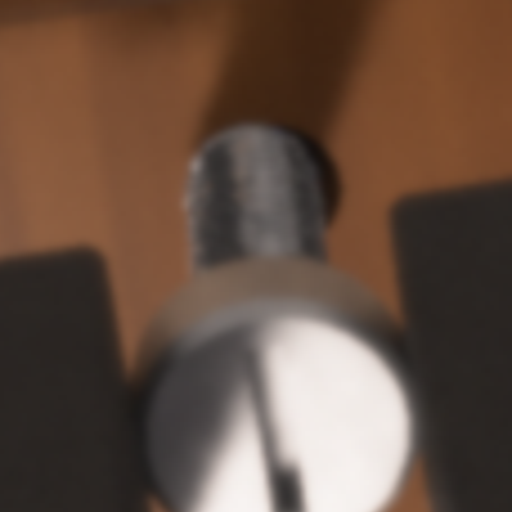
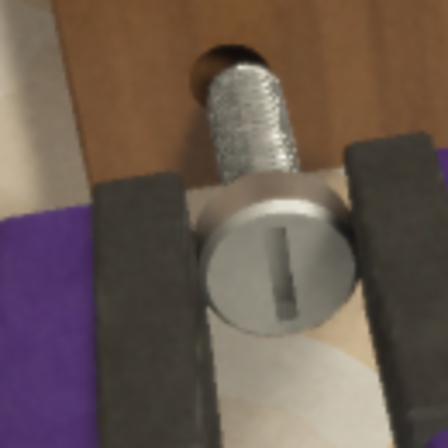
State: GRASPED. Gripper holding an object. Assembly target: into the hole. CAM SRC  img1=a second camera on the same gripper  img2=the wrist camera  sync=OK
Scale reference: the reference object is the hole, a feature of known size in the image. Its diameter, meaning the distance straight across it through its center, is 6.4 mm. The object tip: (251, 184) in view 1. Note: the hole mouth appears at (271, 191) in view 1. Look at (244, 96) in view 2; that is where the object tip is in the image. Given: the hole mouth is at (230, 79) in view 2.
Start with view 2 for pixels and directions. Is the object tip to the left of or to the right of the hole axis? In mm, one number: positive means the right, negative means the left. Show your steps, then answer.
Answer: Tip at (244, 96), hole at (230, 79)
Gap along the axis ≈ 1.2 mm
Pushed straight in, it lands at (242, 88)
Its miss has a component of 11.2 px to the right
Scale that way ≈ 12.91 px/mm
Offset = 11.2 / 12.91 = 0.9 mm
Final answer: +0.9
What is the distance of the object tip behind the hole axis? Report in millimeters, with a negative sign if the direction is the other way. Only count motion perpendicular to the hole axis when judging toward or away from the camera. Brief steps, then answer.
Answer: View 2: tip at (244, 96), hole at (230, 79)
View 1: tip at (251, 184), hole at (271, 191)
Let g be the gap along the axis, d the offset away from view 2's camera, and s the offset to the right in view 2
s ≈ 0.9 mm
In view 2 it looks 1.4 mm out along the axis: 0.52 g + 0.85 d = 1.4
In view 1 it looks -0.5 mm out along the axis: 0.37 g - 0.93 d - 0.03 s = -0.5
Solving: g = 1.1 mm, d = 1.0 mm
Final answer: +1.0
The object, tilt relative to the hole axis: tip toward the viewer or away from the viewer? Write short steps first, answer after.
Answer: If it were straight, the object would be seen about 32° from end-on
It's seen about 30° from end-on
Its tail end leans 32 - 30 = 2° toward the viewer, so its tip points away from the viewer
Final answer: away
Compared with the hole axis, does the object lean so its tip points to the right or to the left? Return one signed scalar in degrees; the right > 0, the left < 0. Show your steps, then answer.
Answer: Tip at (244, 96)
20 mm back along its center line: (273, 236)
If it were straight, that would be at (267, 244)
The difference has a component of 7.0 px to the right
At about 14.2 px/mm, that's 7.0 / 14.2 = 0.5 mm
Its tail end leans asin(0.5 / 20) = 1° that way, so its tip points to the left
Final answer: -1
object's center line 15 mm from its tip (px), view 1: (266, 328)
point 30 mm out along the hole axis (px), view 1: (323, 477)
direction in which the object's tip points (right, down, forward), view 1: [-0.10, -0.46, 0.88]
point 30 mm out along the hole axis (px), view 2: (264, 310)
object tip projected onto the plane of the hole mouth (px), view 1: (249, 175)
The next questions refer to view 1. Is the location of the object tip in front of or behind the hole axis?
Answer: in front
